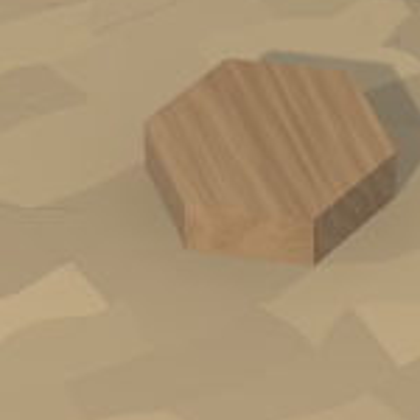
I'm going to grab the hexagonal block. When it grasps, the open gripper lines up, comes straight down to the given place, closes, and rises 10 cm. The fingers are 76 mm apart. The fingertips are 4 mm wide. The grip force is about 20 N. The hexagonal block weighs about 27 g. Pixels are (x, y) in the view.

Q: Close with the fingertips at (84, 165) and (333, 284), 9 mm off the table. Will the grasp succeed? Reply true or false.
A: false
